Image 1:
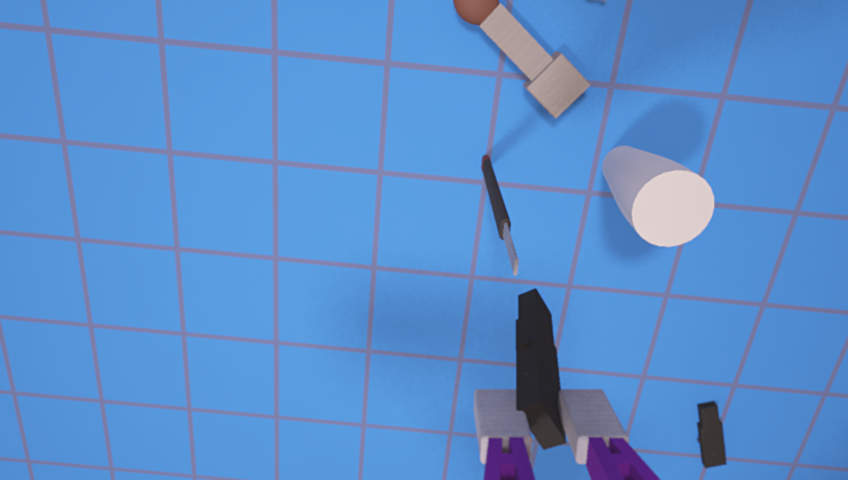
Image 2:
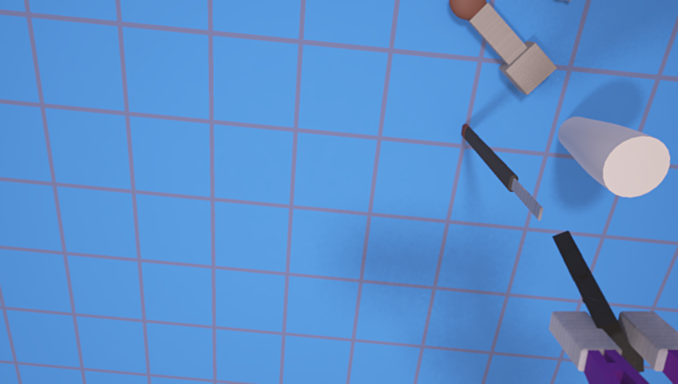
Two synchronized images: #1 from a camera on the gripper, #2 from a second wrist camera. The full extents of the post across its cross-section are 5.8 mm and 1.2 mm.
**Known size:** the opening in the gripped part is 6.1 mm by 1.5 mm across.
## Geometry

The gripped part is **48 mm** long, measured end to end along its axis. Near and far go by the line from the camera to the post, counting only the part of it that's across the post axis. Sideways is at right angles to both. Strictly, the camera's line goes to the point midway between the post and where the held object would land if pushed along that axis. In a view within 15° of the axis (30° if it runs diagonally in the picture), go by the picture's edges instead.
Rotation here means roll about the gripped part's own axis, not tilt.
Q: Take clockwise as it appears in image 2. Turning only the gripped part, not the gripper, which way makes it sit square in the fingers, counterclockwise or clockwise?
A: clockwise
